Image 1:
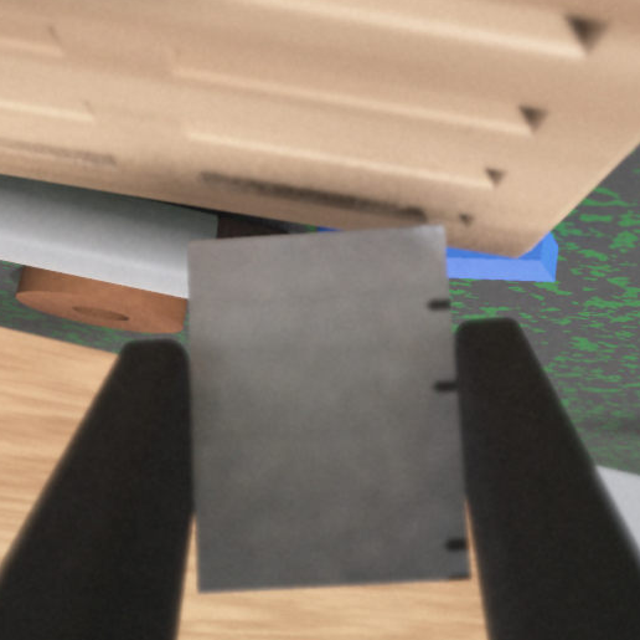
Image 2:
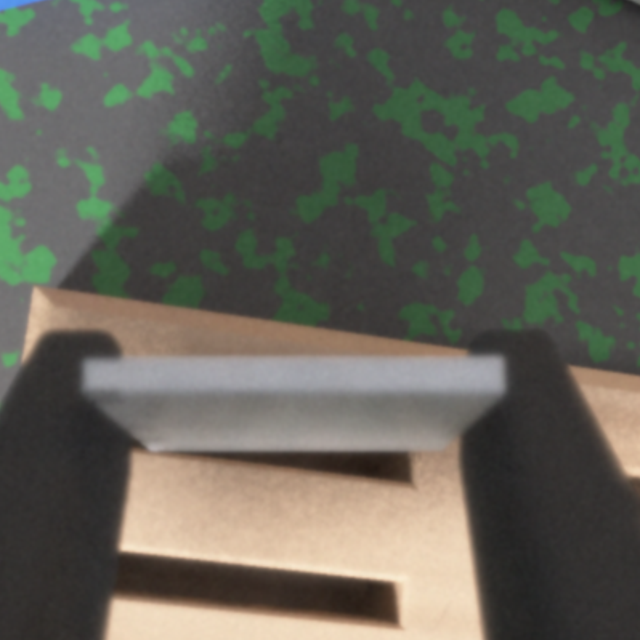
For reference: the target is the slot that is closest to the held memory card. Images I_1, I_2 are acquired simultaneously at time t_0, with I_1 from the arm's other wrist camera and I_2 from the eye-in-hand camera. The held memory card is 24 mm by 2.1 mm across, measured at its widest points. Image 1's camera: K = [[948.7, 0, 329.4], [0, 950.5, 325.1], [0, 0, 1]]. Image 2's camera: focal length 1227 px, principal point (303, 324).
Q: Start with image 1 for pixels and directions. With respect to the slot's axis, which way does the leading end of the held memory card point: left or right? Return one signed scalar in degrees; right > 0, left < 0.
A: -11.9
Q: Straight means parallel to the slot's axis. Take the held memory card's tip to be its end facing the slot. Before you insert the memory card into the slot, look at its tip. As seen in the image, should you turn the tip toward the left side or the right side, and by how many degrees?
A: The right side, 11.9 degrees
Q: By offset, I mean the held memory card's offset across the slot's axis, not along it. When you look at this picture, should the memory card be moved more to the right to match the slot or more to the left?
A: right
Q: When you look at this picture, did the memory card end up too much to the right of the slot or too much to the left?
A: left
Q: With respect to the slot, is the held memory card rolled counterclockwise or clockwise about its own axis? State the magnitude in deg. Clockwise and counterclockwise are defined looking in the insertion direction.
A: 6.3 deg counterclockwise
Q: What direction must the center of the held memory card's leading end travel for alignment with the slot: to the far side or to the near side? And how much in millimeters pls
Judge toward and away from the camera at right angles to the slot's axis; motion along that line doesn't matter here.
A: 0.4 mm to the near side
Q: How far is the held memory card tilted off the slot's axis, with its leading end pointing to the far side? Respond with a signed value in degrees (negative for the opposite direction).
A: -0.3
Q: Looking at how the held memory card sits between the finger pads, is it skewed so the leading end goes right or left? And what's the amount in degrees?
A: 0.0 deg
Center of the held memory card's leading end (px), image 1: (315, 235)
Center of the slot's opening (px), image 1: (334, 200)
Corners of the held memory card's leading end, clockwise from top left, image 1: (186, 240), (443, 223), (442, 229), (191, 246)
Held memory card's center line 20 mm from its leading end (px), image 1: (326, 449)
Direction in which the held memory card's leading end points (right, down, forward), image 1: [-0.05, -0.98, 0.18]
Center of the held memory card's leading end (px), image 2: (296, 437)
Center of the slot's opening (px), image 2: (273, 444)
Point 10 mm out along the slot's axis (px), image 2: (296, 434)
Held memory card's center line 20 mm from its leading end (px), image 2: (294, 404)
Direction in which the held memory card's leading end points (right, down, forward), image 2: [0.00, 0.20, 0.98]
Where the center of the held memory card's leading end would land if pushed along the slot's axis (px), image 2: (288, 441)
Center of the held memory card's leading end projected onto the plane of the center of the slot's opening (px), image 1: (321, 199)
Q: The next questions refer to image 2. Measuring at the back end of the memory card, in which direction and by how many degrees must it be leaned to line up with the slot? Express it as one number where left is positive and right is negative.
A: -11.8°
